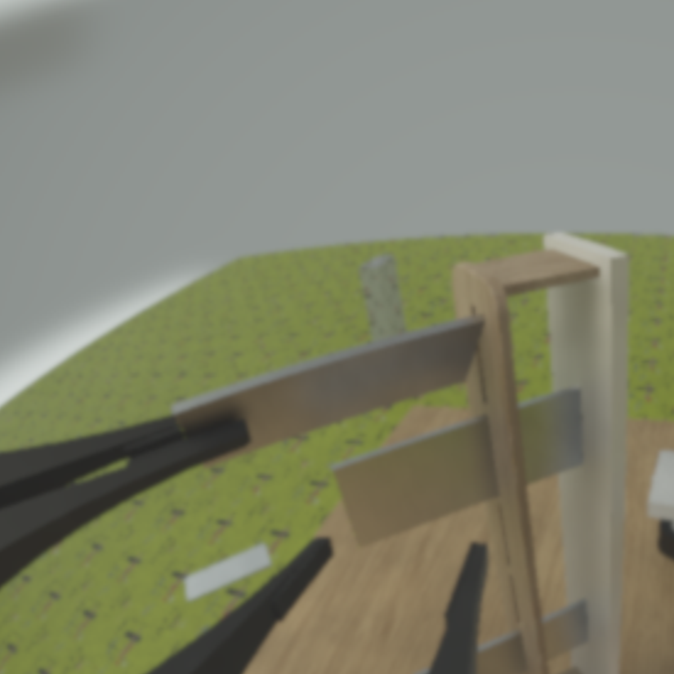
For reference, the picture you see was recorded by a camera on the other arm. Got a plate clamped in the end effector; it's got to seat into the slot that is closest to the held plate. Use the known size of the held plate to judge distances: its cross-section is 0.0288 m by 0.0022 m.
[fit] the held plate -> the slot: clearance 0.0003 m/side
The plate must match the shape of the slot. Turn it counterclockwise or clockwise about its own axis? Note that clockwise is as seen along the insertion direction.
counterclockwise

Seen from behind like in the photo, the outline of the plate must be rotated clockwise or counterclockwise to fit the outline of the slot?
counterclockwise

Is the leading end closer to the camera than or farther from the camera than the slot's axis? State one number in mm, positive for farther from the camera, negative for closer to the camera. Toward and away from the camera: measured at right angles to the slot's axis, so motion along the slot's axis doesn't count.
-0.9

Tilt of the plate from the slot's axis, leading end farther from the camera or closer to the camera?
farther

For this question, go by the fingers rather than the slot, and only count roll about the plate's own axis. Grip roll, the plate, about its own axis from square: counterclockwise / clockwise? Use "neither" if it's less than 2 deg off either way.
neither
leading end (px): (473, 350)
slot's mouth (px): (479, 356)
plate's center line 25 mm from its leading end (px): (386, 375)
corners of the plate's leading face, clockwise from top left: (483, 313), (486, 319), (466, 381), (463, 375)
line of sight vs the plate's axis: 68 deg
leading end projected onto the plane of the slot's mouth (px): (478, 348)
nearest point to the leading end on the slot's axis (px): (475, 357)
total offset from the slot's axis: 2.2 mm
